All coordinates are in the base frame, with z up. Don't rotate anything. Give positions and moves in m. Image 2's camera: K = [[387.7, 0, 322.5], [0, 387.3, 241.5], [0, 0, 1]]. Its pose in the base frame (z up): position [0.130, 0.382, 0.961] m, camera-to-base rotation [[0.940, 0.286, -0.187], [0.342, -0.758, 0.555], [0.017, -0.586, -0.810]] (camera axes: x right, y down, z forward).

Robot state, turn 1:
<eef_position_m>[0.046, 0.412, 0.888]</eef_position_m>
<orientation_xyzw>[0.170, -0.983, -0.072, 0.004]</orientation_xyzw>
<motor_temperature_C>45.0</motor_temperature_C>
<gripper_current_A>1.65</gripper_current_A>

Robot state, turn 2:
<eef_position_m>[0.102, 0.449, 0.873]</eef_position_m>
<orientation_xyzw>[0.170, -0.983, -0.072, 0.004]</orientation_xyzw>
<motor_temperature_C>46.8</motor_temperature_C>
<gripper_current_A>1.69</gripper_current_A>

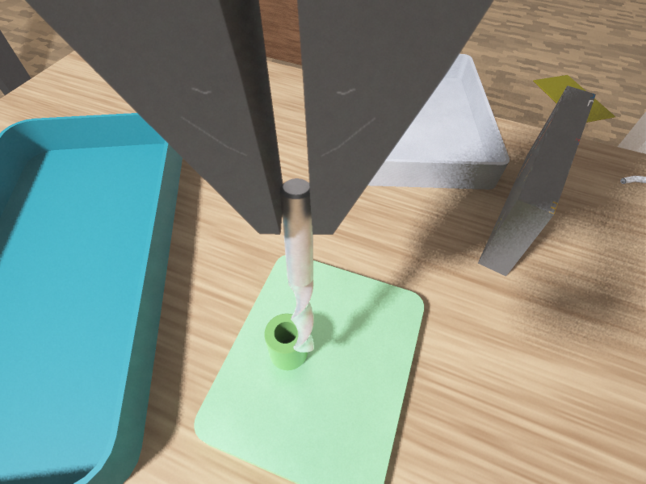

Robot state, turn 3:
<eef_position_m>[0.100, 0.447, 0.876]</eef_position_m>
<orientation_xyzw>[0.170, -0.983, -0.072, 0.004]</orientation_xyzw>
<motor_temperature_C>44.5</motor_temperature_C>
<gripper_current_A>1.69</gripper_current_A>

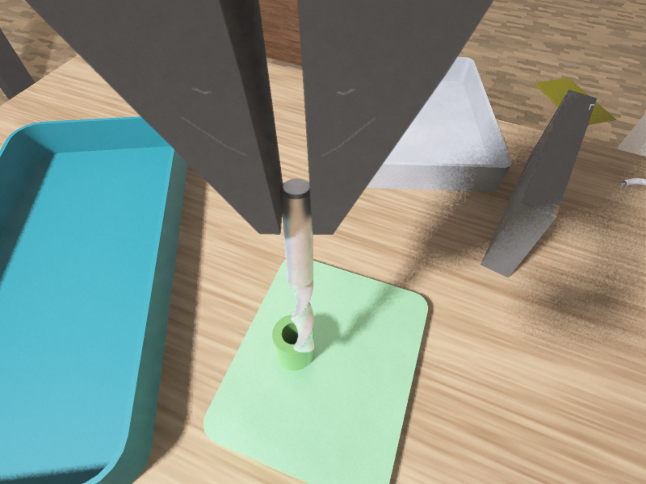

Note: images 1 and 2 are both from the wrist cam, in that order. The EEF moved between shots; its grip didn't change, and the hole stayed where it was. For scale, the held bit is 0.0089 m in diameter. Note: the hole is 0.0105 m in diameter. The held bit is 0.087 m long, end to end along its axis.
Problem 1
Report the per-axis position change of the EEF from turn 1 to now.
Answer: [0.054, 0.035, -0.012]
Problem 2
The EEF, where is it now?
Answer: [0.100, 0.447, 0.876]
